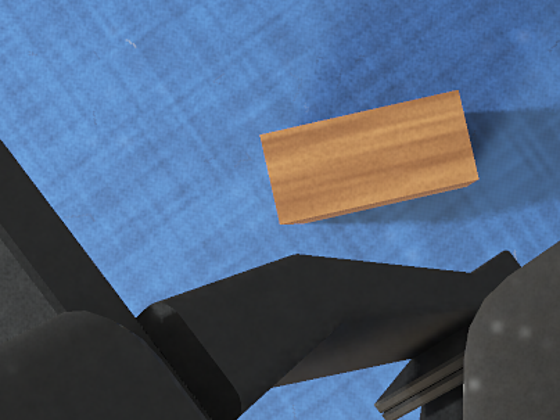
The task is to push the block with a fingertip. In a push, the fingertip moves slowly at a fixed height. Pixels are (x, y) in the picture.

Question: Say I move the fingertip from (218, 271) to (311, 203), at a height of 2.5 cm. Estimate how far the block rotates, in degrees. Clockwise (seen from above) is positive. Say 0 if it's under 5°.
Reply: 0
